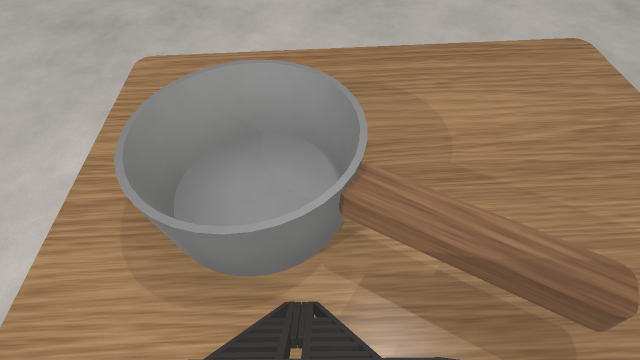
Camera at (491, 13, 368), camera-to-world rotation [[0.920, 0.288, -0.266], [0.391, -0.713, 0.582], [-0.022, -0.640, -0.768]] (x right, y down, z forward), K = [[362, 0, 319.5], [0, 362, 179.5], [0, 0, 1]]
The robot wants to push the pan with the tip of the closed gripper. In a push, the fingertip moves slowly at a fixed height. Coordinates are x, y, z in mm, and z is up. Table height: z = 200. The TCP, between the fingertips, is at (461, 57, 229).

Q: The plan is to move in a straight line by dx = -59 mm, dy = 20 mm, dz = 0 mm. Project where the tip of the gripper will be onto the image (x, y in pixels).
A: (204, 219)

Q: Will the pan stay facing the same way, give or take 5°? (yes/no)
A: no

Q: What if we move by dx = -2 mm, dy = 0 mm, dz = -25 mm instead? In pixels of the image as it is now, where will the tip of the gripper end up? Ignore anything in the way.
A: (300, 325)
